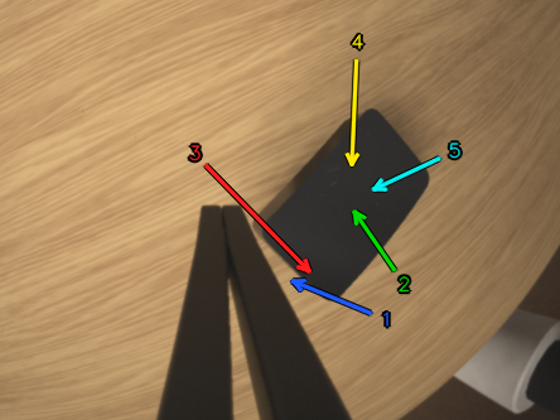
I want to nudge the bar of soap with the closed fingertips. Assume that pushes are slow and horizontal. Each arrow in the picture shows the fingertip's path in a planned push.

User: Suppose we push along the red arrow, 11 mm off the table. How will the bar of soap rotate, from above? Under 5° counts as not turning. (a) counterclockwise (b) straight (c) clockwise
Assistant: a
